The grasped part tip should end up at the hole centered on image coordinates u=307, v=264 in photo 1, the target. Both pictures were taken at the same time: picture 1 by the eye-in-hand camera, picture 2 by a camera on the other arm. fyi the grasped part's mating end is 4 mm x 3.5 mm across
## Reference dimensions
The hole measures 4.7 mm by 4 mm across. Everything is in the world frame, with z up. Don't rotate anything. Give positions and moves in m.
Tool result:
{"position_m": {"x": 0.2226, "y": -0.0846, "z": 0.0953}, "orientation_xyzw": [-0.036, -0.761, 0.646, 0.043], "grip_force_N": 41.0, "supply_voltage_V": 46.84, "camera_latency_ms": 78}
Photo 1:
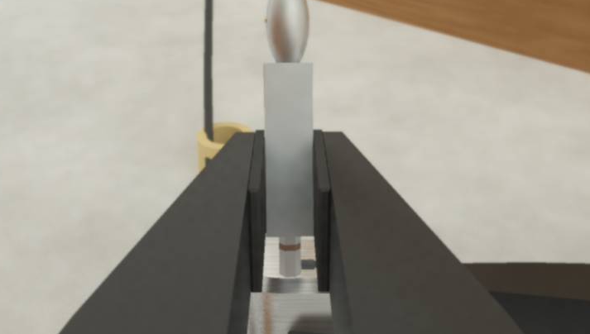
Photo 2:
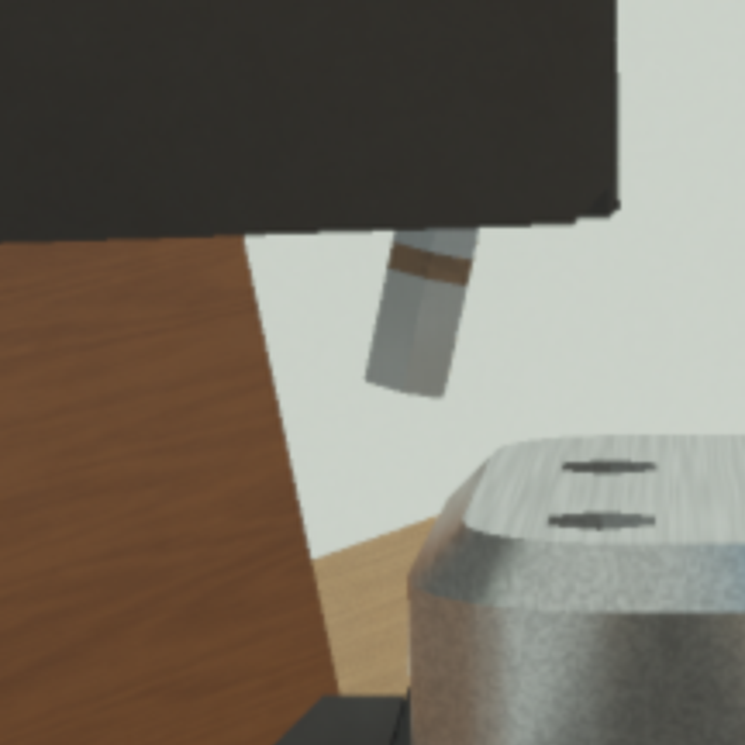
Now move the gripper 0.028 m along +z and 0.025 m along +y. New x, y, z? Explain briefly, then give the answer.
Now at {"x": 0.2226, "y": -0.0846, "z": 0.0953}
Move by {"x": 0.0000, "y": 0.0250, "z": 0.0280}
x: 0.2226 + 0.0000 = 0.2226
y: -0.0846 + 0.0250 = -0.0596
z: 0.0953 + 0.0280 = 0.1233
So: {"x": 0.2226, "y": -0.0596, "z": 0.1233}
